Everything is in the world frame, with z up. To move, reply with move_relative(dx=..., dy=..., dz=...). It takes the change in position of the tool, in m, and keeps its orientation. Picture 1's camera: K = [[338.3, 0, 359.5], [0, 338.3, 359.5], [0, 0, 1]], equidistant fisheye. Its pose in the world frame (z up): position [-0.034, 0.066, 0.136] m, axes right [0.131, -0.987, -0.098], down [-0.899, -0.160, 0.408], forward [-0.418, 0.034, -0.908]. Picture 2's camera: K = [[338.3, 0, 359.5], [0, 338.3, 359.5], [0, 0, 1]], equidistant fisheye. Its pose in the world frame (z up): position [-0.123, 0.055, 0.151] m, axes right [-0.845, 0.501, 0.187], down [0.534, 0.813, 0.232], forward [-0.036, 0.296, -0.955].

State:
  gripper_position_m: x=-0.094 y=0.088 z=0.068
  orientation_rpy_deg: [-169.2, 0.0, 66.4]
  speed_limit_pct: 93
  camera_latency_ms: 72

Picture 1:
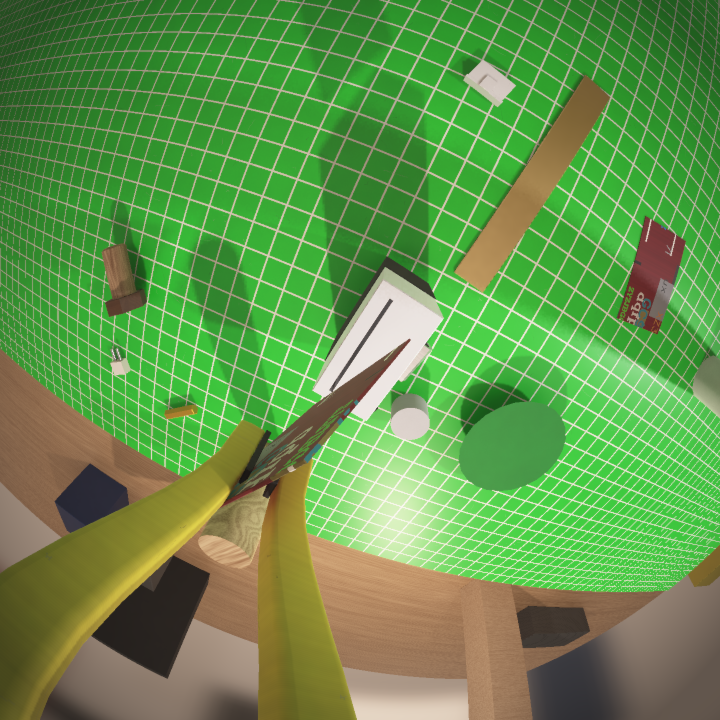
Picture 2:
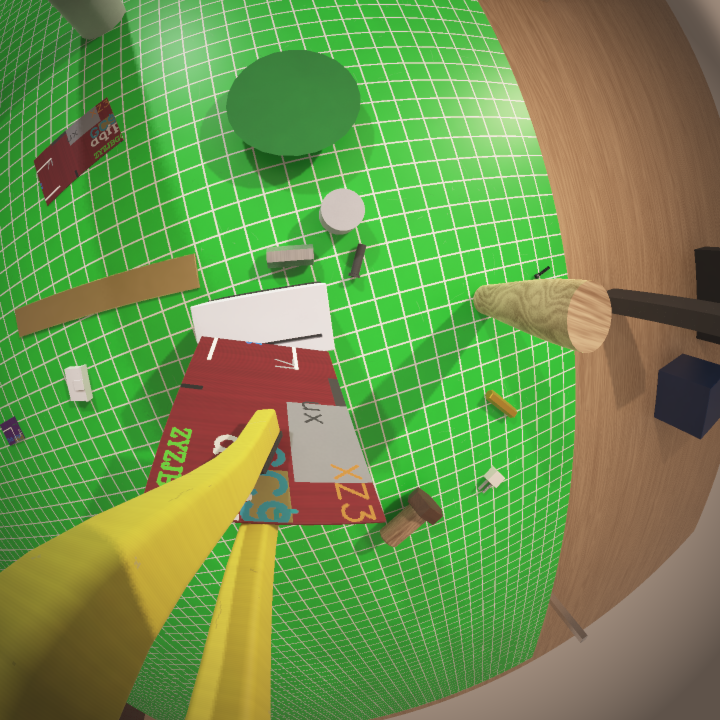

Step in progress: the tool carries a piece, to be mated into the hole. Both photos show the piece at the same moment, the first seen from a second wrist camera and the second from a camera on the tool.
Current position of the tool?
x=-0.094 y=0.088 z=0.068

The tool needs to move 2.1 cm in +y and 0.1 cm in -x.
move_relative(dx=-0.001, dy=0.021, dz=0.000)

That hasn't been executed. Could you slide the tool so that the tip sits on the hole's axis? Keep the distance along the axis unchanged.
move_relative(dx=0.004, dy=0.002, dz=0.000)
